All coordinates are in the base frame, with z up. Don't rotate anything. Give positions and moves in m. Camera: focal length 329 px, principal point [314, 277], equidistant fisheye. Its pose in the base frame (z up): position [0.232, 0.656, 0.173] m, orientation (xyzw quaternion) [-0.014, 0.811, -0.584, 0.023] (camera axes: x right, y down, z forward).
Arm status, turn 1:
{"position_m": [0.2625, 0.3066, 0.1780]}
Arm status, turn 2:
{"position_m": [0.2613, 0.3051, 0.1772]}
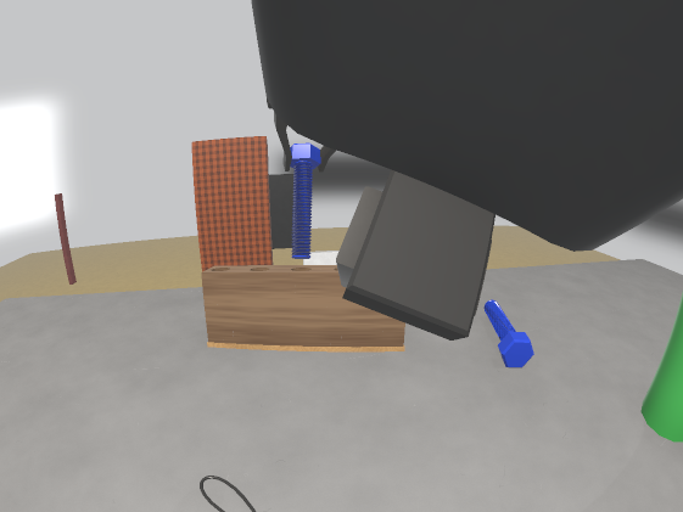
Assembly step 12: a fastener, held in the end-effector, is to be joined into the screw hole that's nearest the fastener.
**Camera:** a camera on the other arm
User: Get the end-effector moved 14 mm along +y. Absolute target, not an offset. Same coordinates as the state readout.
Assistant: [0.2613, 0.3191, 0.1772]
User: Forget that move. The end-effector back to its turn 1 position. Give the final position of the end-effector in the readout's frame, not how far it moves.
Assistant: [0.2625, 0.3066, 0.1780]
